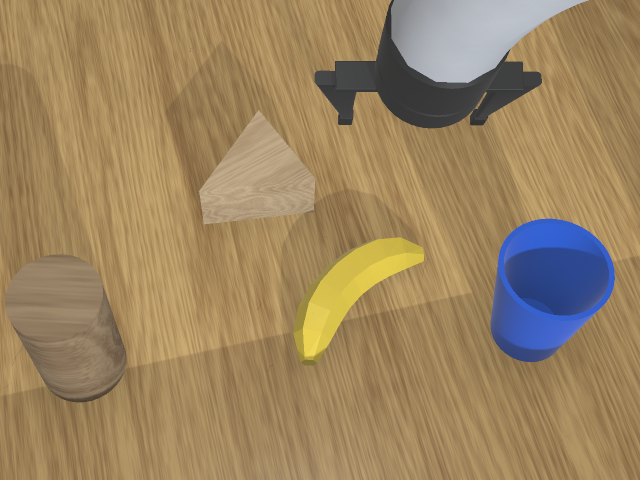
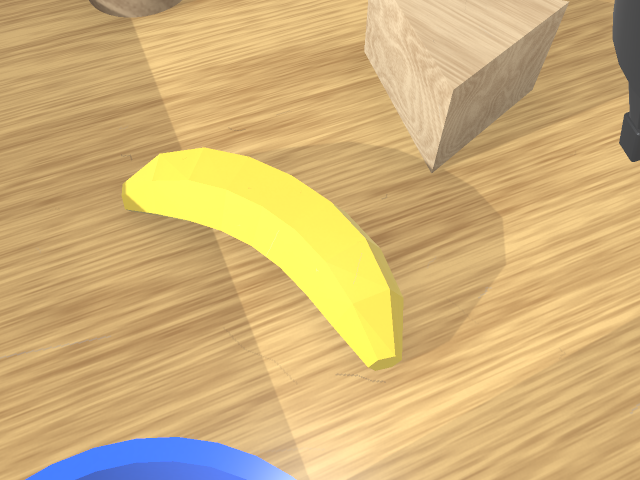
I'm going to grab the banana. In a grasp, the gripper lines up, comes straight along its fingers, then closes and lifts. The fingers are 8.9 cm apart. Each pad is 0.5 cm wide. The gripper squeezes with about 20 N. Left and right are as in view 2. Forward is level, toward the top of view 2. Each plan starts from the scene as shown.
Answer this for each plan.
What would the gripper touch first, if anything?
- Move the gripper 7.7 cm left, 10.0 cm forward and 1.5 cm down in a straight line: The triangular block
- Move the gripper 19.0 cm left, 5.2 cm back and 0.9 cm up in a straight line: The cup
